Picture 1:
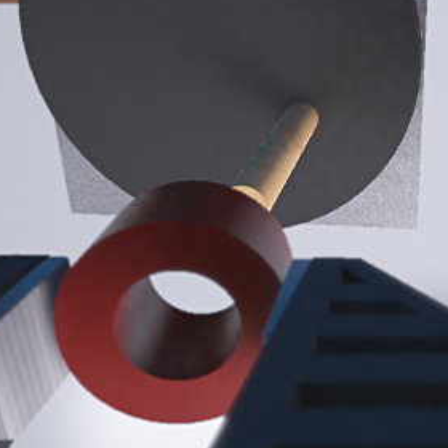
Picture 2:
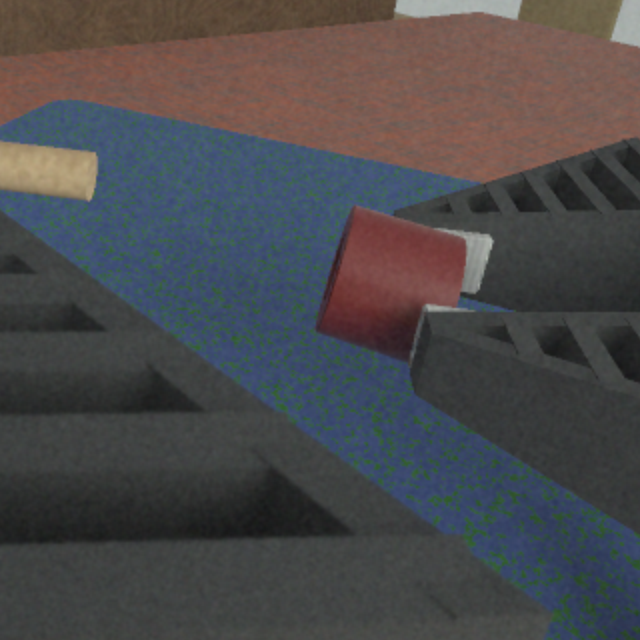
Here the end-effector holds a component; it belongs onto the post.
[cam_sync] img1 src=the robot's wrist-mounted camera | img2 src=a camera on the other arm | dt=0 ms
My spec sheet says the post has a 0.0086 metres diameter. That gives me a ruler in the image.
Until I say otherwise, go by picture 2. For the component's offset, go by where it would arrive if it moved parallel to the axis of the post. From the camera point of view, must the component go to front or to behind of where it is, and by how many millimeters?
To behind, 1 mm
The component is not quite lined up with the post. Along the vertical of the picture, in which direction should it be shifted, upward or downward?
Upward
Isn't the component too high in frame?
No
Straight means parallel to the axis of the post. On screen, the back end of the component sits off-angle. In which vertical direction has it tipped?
Down
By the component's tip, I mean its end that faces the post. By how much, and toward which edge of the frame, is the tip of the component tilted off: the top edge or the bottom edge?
10° toward the top edge
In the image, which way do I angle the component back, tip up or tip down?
Tip down
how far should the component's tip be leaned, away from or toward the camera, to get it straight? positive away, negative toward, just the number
-6°
